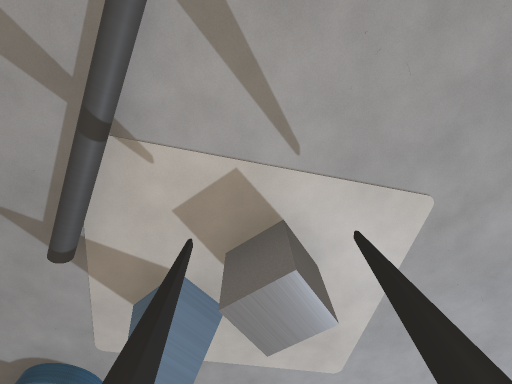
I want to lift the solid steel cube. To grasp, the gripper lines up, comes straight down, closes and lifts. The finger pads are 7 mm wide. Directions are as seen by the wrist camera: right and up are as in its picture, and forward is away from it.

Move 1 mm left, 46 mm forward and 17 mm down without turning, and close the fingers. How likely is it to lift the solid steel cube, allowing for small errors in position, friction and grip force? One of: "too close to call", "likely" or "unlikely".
unlikely
